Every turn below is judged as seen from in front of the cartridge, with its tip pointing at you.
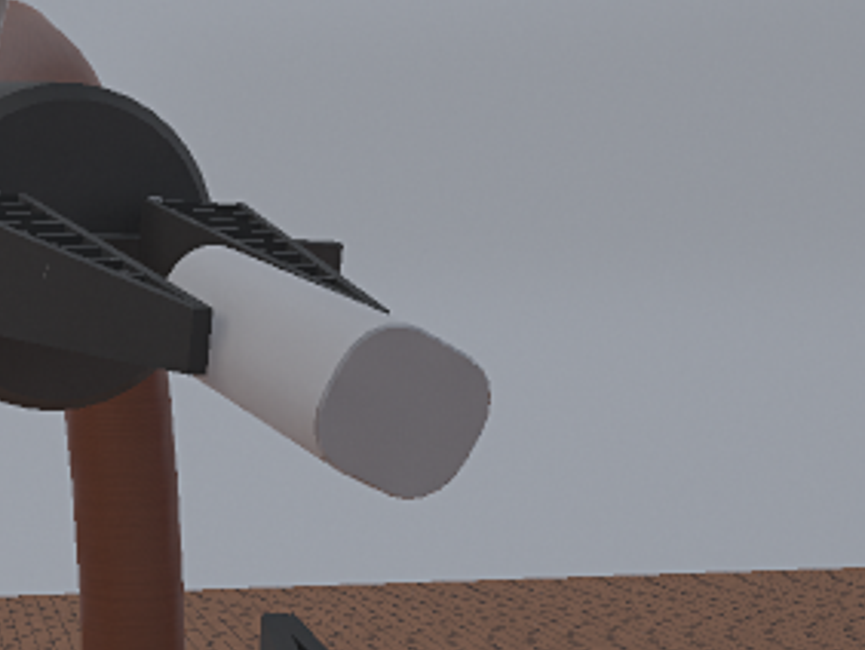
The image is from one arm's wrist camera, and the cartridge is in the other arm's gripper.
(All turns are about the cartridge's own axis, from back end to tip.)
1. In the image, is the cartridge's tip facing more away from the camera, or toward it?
toward
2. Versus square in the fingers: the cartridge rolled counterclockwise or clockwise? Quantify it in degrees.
clockwise, 24 degrees
